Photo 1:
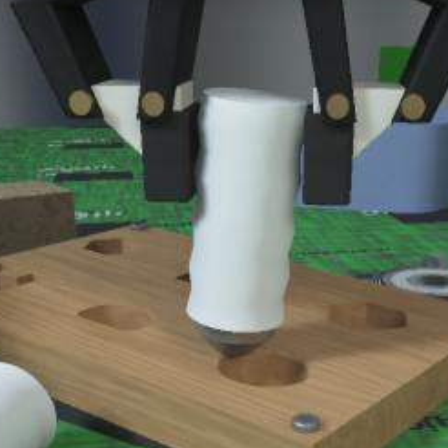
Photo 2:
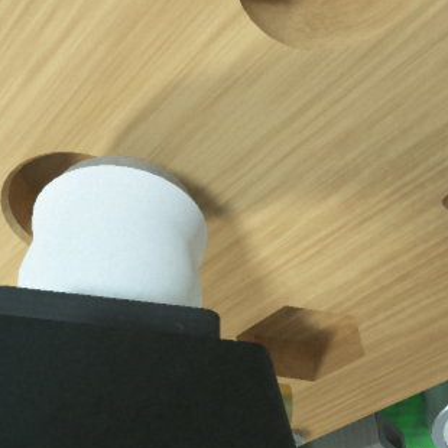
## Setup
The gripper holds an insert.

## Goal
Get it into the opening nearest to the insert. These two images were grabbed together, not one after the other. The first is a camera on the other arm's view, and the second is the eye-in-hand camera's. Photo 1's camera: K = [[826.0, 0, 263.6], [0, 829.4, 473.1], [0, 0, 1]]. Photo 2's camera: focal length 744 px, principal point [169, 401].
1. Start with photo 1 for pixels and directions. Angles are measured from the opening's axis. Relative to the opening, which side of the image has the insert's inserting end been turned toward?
Left
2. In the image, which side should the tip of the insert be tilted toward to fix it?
Right
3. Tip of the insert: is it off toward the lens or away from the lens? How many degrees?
Away from the lens, 2°
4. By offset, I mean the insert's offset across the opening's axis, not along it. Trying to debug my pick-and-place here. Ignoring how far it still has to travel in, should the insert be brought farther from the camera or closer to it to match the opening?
Closer
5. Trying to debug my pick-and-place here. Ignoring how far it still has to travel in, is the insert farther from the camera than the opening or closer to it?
Farther
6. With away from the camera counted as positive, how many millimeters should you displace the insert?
-7.8 mm
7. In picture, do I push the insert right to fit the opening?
Yes
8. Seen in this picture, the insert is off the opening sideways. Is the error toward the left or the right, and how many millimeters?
Toward the left, 8.3 mm
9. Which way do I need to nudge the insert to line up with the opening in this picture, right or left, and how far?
Right, 8.3 mm
